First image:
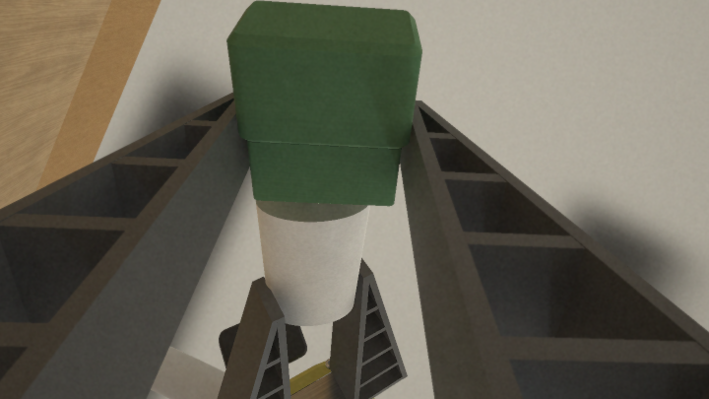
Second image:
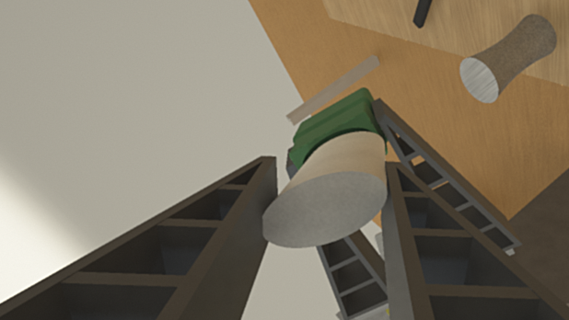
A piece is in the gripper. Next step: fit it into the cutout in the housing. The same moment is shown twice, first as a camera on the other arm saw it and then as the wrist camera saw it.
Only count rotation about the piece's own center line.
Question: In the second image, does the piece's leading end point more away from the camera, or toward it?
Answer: away
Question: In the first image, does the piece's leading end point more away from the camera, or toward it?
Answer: toward
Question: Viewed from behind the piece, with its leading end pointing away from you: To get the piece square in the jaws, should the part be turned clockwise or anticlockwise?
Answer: clockwise
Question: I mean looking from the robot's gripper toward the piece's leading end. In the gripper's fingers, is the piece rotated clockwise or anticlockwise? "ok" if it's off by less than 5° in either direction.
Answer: anticlockwise
